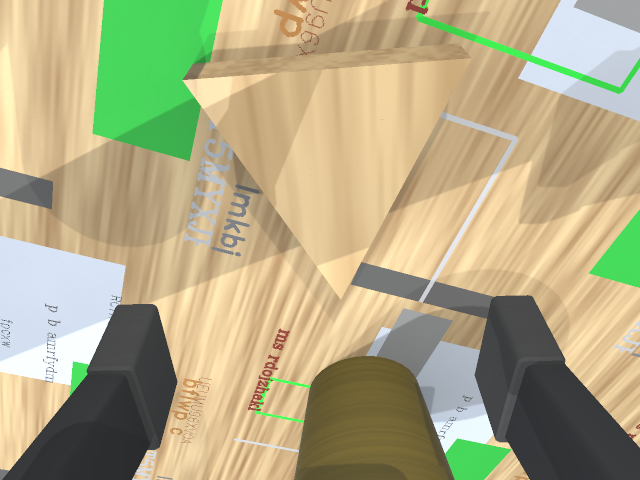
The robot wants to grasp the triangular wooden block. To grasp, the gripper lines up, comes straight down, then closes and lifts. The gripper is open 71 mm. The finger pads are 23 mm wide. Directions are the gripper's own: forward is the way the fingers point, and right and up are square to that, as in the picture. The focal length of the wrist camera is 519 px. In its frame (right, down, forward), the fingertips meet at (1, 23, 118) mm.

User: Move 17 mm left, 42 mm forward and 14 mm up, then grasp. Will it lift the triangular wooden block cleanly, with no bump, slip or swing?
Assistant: No

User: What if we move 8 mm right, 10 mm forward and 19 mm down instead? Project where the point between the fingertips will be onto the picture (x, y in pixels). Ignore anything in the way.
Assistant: (355, 365)

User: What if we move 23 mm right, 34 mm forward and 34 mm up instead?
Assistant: (413, 137)

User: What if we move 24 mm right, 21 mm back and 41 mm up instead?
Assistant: (481, 243)

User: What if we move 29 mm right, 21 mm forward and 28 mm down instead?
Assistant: (424, 355)

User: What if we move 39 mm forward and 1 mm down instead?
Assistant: (322, 246)
